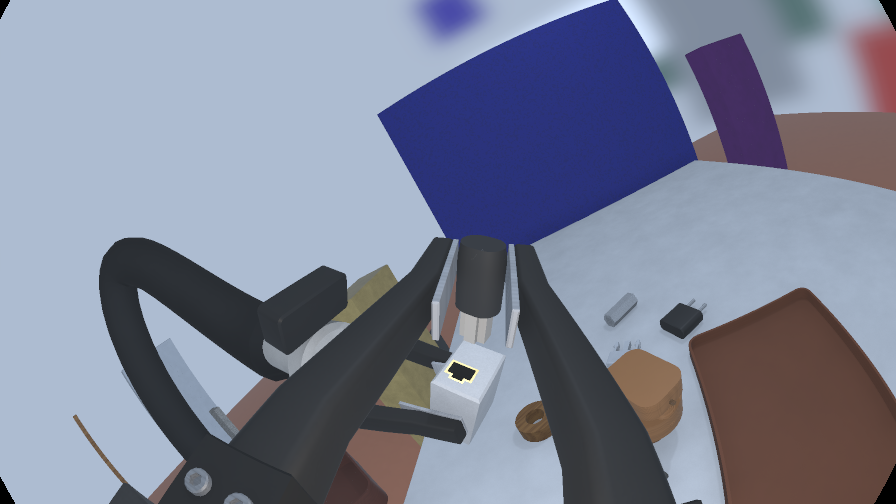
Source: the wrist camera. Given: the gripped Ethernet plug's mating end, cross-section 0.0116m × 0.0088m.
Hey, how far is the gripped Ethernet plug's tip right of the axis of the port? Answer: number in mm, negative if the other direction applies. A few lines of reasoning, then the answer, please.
Tip at [474, 335], port at [461, 371]
Gap along the axis ≈ 27.2 mm
Pushed straight in, it lands at [468, 375]
Its miss has a component of 7.3 px right
Scale that way ≈ 2.08 px/mm
Offset = 7.3 / 2.08 = 3.5 mm
Answer: 3.5

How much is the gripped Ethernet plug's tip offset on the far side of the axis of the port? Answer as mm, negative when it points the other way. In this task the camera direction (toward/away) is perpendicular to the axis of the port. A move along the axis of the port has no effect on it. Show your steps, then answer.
Tip at [474, 335], port at [461, 371]
Gap along the axis ≈ 27.2 mm
Pushed straight in, it lands at [468, 375]
Its miss has a component of 2.9 px towards the camera
Scale that way ≈ 1.57 px/mm
Offset = 2.9 / 1.57 = 1.8 mm
Answer: -1.8

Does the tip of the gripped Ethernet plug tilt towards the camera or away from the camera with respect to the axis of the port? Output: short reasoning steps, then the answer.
Tip at [474, 335]
30 mm back along its center line: [480, 273]
If it were straight, that would be at [483, 276]
The difference has a component of 2.5 px away from the camera
At about 1.46 px/mm, that's 2.5 / 1.46 = 1.7 mm
Its back end leans asin(1.7 / 30) = 3° that way, so its tip points towards the camera
Answer: Towards

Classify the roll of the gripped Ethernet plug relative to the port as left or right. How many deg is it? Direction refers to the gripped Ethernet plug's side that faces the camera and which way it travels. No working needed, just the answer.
3° left

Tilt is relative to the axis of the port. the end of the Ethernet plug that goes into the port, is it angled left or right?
right

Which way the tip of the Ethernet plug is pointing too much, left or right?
It points too much to the right.

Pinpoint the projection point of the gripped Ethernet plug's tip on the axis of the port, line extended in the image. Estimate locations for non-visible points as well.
[467, 331]
